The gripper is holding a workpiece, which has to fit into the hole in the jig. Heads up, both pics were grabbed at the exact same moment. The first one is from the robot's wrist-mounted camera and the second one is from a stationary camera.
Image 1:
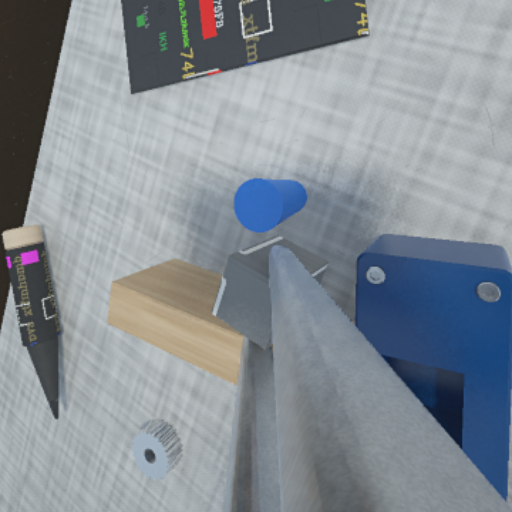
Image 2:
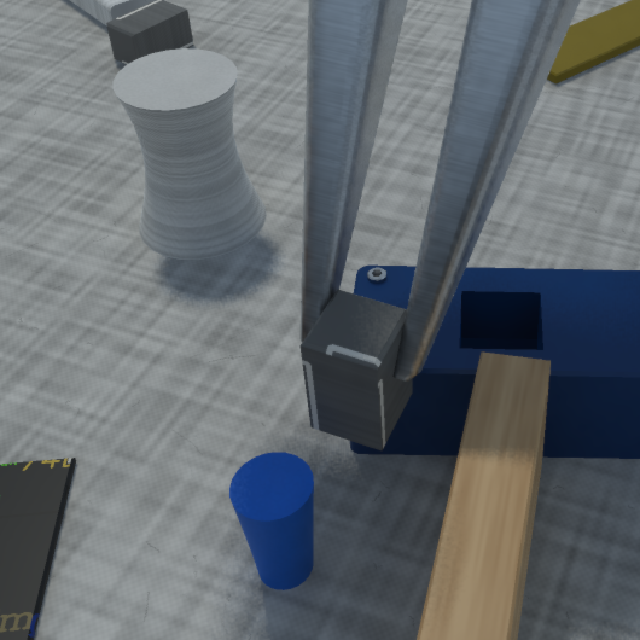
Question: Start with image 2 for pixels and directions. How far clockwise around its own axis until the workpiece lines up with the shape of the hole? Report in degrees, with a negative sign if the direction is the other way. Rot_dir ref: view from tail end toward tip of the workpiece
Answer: -19
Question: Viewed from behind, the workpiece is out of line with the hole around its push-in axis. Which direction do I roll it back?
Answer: Counterclockwise
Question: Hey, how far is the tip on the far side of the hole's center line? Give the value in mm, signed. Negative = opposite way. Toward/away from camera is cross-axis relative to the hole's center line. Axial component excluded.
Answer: -31
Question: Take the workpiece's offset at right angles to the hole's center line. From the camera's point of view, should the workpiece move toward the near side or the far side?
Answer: Toward the far side.
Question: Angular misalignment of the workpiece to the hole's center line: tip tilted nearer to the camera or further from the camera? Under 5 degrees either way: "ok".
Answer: ok
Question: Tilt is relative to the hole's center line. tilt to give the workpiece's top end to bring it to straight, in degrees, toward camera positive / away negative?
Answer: -4°
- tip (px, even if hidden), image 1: (294, 272)
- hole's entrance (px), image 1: (419, 401)
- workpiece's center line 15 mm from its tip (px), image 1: (270, 287)
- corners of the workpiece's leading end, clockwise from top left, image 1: (281, 238), (325, 262), (308, 307), (266, 281)
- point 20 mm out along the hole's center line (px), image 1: (409, 447)
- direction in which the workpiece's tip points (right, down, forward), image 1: [0.54, -0.05, 0.84]
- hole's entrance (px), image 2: (501, 319)
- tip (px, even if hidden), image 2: (362, 412)
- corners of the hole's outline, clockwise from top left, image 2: (461, 291), (540, 292), (543, 350), (459, 348)
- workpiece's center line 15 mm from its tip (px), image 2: (359, 366)
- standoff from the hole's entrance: 4 mm
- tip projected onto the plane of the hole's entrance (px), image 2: (364, 425)
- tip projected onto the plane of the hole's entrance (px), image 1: (299, 268)
